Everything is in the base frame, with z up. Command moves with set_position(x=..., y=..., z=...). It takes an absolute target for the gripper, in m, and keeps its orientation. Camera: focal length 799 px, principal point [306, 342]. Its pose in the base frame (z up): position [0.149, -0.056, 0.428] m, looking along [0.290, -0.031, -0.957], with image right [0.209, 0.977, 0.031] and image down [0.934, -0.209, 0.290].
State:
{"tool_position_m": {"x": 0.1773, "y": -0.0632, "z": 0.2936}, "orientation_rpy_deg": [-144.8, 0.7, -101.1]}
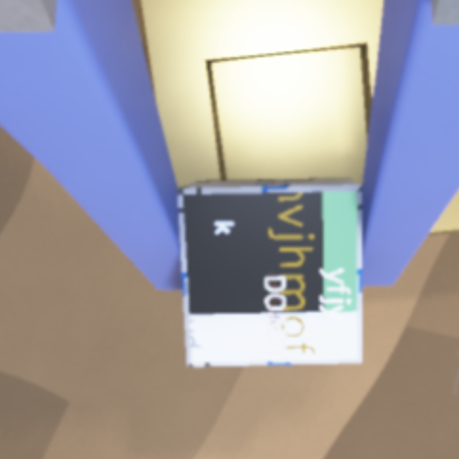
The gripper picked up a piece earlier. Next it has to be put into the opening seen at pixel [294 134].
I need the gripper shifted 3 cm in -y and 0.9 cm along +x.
set_position(x=0.1863, y=-0.0932, z=0.2936)
